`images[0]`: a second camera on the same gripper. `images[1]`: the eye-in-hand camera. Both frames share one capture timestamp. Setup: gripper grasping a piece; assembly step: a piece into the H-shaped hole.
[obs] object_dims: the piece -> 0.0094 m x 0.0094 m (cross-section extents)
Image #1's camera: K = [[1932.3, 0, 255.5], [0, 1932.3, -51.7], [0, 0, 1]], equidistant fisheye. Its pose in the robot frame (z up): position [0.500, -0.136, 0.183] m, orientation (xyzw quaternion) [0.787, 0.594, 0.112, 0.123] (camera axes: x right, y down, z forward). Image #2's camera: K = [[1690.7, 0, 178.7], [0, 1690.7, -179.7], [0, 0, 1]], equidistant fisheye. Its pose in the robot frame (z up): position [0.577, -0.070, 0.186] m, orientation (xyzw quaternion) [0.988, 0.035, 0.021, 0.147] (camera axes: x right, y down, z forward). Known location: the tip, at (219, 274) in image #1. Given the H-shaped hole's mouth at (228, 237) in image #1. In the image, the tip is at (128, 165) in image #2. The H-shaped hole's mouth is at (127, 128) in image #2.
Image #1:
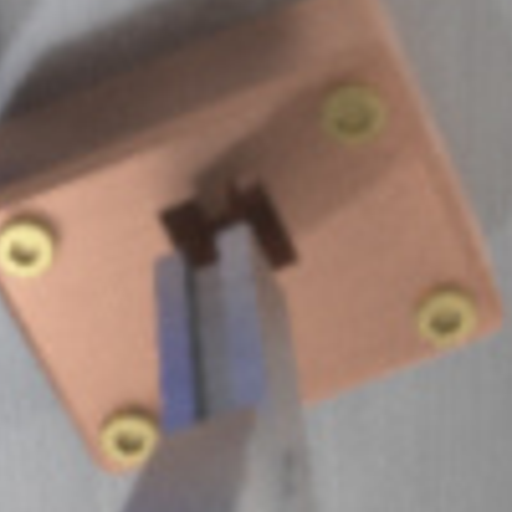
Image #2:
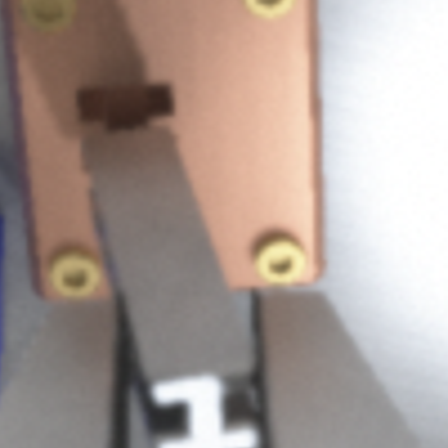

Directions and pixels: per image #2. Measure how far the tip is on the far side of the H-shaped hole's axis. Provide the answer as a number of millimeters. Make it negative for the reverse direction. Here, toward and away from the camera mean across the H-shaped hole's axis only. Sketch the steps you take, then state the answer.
Image #2: tip at (128, 165), H-shaped hole at (127, 128)
Image #1: tip at (219, 274), H-shaped hole at (228, 237)
Let g be the gap along the axis, d the offset away from image #2's camera, and s the offset to the right in image #2
s ≈ 0.1 mm
In image #2 it looks 4.0 mm out along the axis: 0.46 g + 0.89 d = 4.0
In image #1 it looks -0.9 mm across the axis (right is positive): -0.95 d + 0.31 s = -0.9
Solving: g = 6.8 mm, d = 1.0 mm
Answer: 1.0

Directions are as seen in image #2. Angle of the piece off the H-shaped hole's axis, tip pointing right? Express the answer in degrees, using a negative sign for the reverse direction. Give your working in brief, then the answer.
Tip at (128, 165)
30 mm back along its center line: (174, 317)
If it were straight, that would be at (129, 319)
The difference has a component of 45.0 px right
At about 10.86 px/mm, that's 45.0 / 10.86 = 4.1 mm
Its back end leans asin(4.1 / 30) = 8° that way, so its tip points left
Answer: -8

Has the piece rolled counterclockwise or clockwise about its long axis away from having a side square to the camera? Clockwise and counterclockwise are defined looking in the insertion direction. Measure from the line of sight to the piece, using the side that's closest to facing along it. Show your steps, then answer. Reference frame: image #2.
Across its tip, its midline runs from (91, 169) to (165, 160)
Square to the camera, that would run from (92, 175) to (164, 154)
So it's rolled about 10° clockwise
Answer: Clockwise

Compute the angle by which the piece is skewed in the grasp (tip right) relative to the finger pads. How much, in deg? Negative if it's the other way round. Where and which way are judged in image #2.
-9

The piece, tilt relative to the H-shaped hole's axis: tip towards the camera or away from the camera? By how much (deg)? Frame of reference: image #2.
0 degrees
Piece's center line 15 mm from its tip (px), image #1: (230, 376)
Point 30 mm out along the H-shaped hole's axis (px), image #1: (235, 405)
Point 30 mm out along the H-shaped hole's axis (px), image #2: (128, 272)
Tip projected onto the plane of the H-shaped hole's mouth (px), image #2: (128, 136)
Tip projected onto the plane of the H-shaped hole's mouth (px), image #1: (218, 241)
